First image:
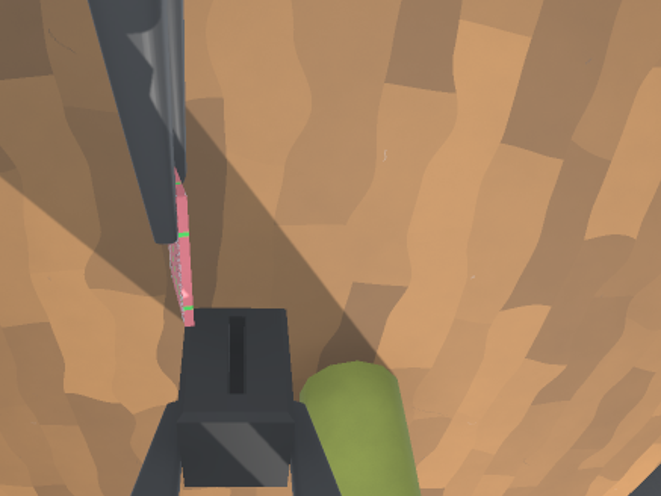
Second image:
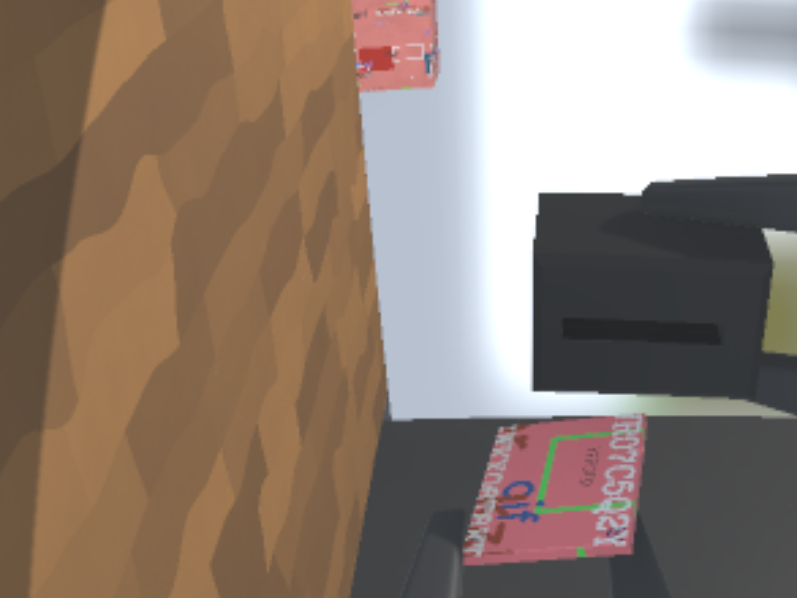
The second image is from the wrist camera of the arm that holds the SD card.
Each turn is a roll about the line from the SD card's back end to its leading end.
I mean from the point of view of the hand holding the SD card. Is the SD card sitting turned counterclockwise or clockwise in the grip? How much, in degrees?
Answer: 13 degrees counterclockwise
